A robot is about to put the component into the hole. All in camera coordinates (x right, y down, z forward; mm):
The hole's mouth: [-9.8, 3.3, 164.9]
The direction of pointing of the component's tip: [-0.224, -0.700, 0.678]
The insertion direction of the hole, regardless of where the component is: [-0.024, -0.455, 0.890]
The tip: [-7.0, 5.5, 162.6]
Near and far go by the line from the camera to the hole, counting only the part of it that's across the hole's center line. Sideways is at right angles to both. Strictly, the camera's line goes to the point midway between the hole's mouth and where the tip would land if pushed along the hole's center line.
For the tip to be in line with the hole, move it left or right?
Left
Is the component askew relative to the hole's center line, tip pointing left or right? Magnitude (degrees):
Left, 13 degrees
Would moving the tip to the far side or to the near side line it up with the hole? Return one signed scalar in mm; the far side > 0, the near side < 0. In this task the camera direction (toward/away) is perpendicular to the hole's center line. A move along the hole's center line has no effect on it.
-1
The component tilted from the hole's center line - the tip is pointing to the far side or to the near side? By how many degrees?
Near side, 18 degrees
